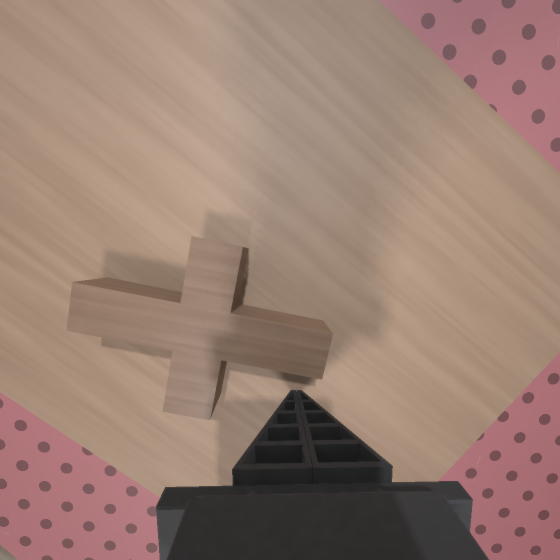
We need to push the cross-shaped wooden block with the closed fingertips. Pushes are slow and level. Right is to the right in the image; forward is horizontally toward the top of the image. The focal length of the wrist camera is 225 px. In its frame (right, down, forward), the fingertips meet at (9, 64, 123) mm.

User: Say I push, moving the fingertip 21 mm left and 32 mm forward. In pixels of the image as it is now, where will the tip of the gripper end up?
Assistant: (257, 340)

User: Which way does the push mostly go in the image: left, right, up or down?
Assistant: up

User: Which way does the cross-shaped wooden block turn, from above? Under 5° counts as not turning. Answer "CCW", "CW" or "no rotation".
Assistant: CCW
